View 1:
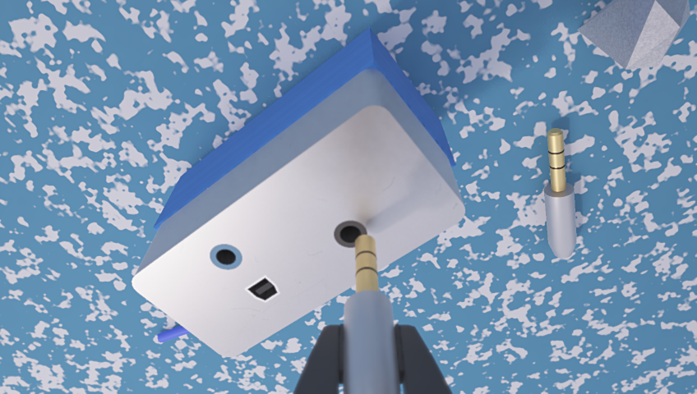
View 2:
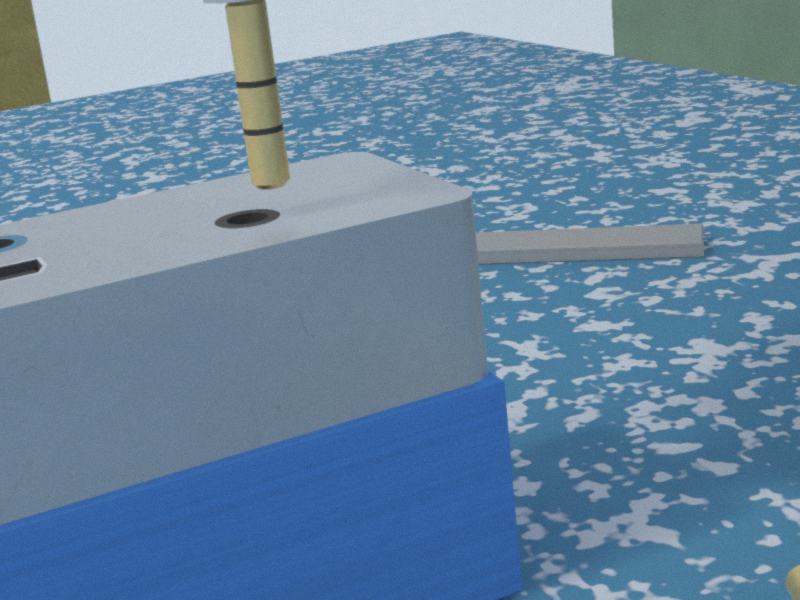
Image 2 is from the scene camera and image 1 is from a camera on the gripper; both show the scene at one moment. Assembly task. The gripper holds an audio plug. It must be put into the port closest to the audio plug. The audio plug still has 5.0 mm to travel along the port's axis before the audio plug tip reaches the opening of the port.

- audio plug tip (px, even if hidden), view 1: [365, 241]
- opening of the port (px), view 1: [350, 234]
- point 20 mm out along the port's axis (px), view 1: [350, 274]
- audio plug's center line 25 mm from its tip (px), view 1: [367, 295]
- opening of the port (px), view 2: [247, 218]
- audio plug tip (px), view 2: [271, 186]
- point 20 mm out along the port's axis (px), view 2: [229, 97]
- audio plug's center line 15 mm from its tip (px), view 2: [258, 93]
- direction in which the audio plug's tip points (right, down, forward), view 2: [0.11, 0.94, 0.33]
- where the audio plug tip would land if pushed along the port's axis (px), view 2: [275, 215]
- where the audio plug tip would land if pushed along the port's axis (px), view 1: [364, 231]
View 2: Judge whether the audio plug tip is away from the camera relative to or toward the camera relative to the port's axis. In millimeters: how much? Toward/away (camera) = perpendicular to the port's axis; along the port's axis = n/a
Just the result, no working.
1 mm toward
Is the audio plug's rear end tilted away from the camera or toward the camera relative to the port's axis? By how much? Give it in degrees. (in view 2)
0.0 deg
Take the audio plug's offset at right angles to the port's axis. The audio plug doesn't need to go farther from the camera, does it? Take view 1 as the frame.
Yes, it does.
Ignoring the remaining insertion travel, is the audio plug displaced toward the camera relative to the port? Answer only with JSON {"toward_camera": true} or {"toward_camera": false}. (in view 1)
{"toward_camera": true}
